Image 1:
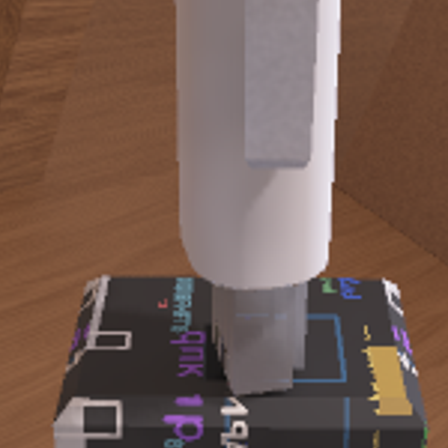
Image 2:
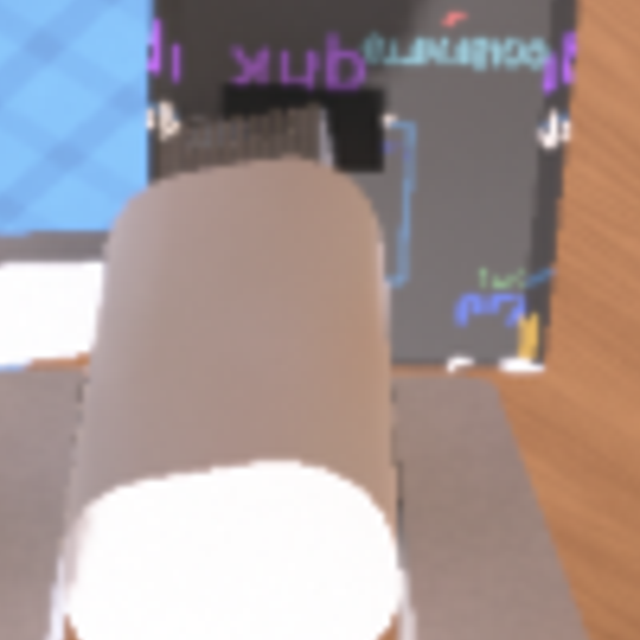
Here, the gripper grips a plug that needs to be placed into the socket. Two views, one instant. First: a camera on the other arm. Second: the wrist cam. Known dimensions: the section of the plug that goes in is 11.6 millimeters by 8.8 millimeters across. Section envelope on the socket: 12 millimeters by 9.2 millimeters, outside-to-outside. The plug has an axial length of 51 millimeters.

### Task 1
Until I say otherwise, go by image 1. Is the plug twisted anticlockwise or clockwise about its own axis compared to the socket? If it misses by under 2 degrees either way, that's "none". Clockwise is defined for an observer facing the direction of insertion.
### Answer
Anticlockwise

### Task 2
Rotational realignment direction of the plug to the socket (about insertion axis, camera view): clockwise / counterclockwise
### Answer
clockwise

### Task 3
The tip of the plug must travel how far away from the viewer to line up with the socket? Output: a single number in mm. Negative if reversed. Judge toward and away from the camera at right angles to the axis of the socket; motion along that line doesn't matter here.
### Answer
+3.7

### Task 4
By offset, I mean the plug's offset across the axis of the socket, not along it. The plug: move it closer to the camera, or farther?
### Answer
Farther

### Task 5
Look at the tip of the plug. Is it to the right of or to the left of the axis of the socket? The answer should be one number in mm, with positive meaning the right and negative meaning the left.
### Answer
+2.1

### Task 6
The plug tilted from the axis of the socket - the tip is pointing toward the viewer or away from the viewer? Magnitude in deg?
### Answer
1 degree away
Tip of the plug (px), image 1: [251, 363]
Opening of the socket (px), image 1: [233, 351]
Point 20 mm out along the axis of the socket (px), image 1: [233, 196]
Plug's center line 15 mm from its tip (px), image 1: [252, 248]
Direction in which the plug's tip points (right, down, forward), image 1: [-0.01, 0.84, 0.54]
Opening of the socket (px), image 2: [303, 128]
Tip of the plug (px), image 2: [251, 157]
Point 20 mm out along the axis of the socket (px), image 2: [308, 261]
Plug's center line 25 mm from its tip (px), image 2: [242, 332]
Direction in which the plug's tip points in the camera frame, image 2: [0.05, -0.43, 0.90]
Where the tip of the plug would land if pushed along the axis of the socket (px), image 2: [251, 152]
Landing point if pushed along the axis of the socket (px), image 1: [250, 369]
